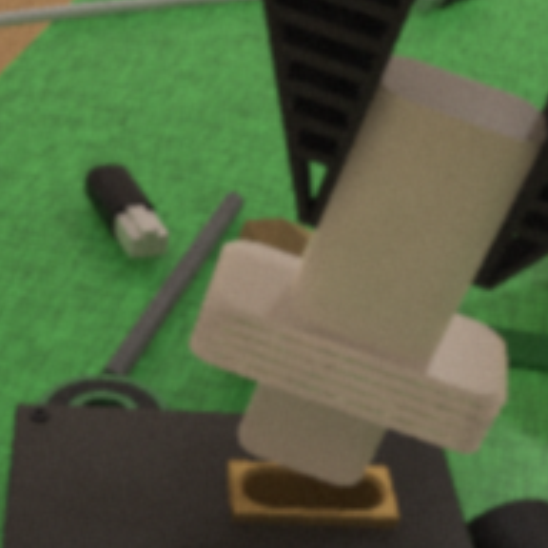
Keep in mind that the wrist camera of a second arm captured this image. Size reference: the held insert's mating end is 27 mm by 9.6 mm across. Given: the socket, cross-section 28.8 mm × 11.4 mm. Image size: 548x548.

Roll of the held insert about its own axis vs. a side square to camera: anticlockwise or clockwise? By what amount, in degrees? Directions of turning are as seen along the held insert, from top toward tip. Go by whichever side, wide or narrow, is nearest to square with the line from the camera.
8° anticlockwise

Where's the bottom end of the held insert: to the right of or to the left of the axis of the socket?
left

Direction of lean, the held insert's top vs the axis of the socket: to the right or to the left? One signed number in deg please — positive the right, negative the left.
12

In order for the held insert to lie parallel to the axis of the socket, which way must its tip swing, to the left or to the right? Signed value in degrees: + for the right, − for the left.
12

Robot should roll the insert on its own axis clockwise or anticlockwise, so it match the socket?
anticlockwise

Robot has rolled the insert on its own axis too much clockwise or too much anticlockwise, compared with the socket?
clockwise

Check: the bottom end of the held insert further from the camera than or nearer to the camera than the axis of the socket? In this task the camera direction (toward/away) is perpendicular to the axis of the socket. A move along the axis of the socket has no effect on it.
further

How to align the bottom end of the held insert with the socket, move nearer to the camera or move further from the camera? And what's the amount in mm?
3.5 mm nearer
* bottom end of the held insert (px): (298, 457)
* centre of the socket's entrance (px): (312, 487)
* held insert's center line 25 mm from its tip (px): (343, 360)
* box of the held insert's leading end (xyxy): [239, 429, 357, 485]
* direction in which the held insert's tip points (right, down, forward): [-0.26, 0.72, 0.65]
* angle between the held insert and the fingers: 0°
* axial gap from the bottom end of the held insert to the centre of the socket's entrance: 4.4 mm
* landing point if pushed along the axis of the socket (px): (295, 473)
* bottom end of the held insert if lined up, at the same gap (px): (316, 470)
